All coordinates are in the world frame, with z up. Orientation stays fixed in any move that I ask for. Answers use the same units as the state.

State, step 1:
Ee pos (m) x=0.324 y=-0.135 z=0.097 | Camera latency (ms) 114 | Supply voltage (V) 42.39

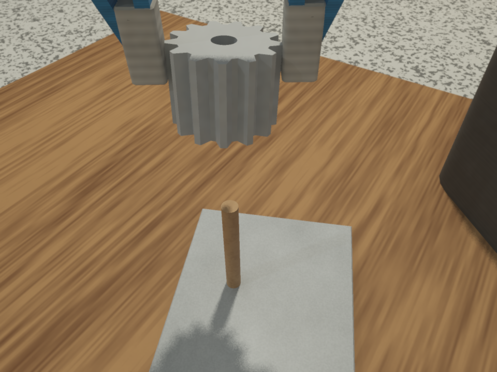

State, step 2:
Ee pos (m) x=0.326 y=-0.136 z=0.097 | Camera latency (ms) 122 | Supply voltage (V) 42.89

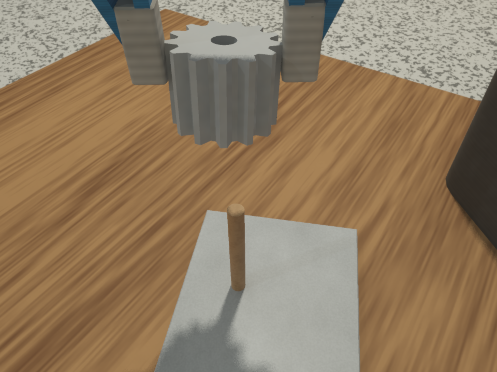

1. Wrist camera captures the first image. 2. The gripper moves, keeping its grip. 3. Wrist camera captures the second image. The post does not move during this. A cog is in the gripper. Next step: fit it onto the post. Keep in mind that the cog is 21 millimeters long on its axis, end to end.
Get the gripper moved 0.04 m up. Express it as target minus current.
x=0.000 y=0.000 z=0.040

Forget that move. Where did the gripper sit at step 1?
x=0.324 y=-0.135 z=0.097
